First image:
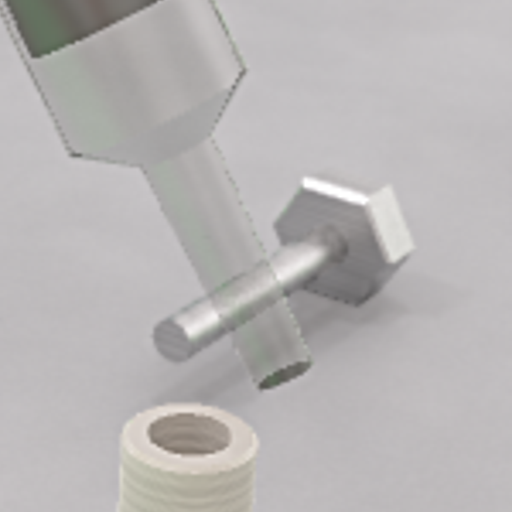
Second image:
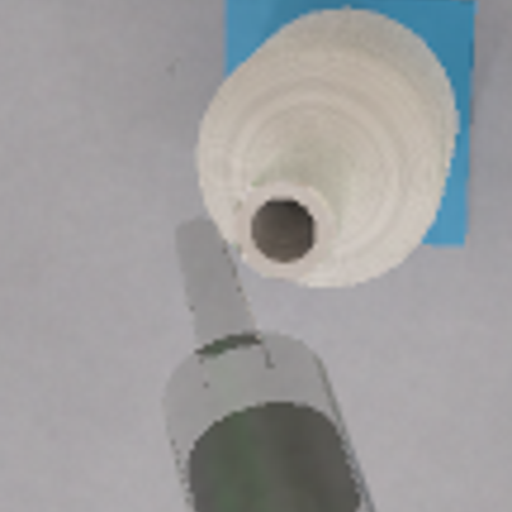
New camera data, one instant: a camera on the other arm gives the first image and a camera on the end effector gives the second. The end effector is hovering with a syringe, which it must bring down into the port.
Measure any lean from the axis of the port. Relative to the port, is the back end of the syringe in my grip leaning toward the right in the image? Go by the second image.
Yes
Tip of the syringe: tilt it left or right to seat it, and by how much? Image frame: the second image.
Right by 19°
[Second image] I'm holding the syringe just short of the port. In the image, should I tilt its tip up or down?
Down
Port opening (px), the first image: (189, 434)
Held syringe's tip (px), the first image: (284, 375)
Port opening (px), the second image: (283, 230)
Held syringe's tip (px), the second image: (198, 238)
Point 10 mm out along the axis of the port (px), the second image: (267, 257)
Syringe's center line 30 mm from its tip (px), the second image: (267, 468)
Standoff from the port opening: 0.36 cm
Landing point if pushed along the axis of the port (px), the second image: (205, 229)
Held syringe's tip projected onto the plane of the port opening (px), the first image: (281, 418)
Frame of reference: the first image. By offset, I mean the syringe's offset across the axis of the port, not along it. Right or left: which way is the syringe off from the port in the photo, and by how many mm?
Right, 6.5 mm
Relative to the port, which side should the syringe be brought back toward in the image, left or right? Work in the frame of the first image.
Left
